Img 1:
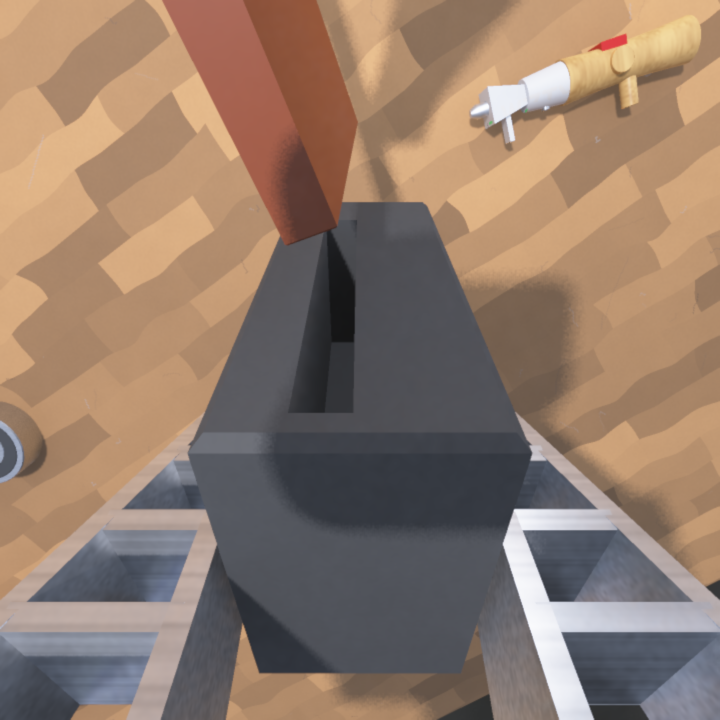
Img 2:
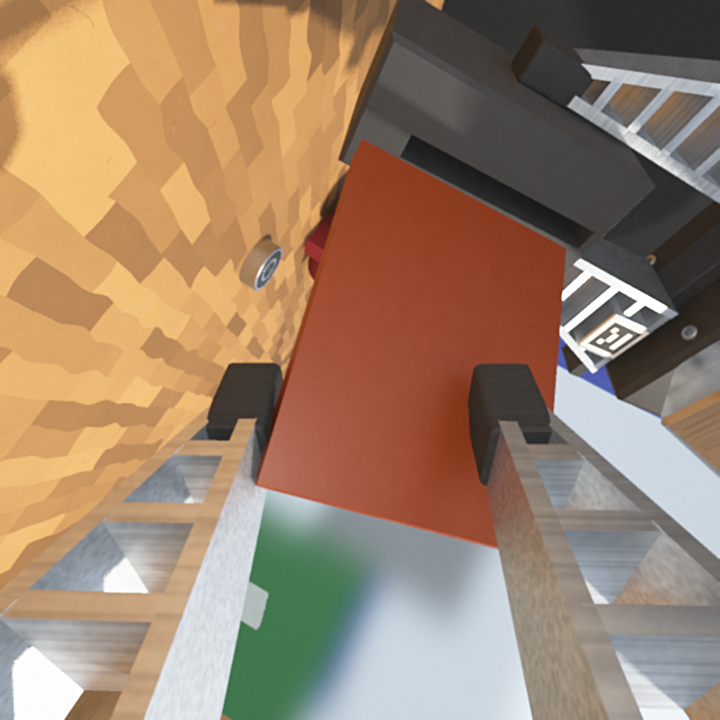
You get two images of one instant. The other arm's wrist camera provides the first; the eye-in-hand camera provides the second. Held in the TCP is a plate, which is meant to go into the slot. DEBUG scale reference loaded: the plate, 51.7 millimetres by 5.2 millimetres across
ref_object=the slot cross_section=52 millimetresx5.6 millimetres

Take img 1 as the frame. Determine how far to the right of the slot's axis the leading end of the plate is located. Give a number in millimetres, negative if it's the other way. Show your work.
Leading end at (334, 164), slot at (334, 281)
Gap along the axis ≈ 12.4 mm
Pushed straight in, it lands at (336, 251)
Its miss has a component of 3.0 px to the right
Scale that way ≈ 6.96 px/mm
Offset = 3.0 / 6.96 = 0.4 mm
Answer: +0.4
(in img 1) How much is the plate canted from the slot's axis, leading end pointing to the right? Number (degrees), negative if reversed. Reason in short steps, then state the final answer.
Leading end at (334, 164)
10 mm back along its center line: (302, 85)
If it were straight, that would be at (331, 78)
The difference has a component of 28.7 px to the left
At about 8.05 px/mm, that's 28.7 / 8.05 = 3.6 mm
Its back end leans asin(3.6 / 10) = 21° that way, so its leading end points to the right
Answer: +21
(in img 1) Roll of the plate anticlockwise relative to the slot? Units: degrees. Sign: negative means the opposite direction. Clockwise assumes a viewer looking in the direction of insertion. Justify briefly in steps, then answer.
Across its leading end, its midline runs from (316, 171) to (351, 157)
Matched to the slot, that would run from (316, 172) to (351, 157)
So it's rolled about 2° clockwise
Answer: -2
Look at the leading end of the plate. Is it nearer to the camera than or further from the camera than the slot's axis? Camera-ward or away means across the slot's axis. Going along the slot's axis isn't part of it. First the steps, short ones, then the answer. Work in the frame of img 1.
Img 1: leading end at (334, 164), slot at (334, 281)
Img 2: leading end at (465, 204), slot at (501, 196)
Let g be the gap along the axis, d the offset away from img 1's camera, and s the offset to the right in img 1
s ≈ 0.4 mm
In img 1 it looks 15.8 mm out along the axis: 0.9 g + 0.43 d = 15.8
In img 2 it looks -0.6 mm out along the axis: 0.49 g - 0.6 d - 0.63 s = -0.6
Solving: g = 12.4 mm, d = 10.7 mm
Answer: further
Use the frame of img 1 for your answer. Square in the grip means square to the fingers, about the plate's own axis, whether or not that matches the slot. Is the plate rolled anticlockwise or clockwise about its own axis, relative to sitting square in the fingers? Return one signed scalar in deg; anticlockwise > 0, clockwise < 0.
-25
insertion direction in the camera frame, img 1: [0.00, 0.82, 0.58]
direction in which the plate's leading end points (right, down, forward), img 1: [0.36, 0.75, 0.56]
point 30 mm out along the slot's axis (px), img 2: (516, 273)
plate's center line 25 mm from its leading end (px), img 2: (447, 304)
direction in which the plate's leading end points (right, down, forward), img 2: [0.23, -0.91, 0.35]
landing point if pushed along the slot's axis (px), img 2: (462, 176)
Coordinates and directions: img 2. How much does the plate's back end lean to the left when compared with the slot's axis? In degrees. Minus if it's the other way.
+13
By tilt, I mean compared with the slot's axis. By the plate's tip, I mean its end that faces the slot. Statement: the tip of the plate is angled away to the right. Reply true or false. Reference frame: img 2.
true
